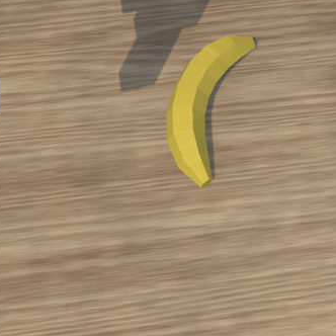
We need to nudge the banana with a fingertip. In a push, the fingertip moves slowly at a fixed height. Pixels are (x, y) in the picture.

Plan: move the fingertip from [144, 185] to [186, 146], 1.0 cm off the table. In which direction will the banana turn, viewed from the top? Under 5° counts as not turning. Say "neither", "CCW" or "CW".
CCW
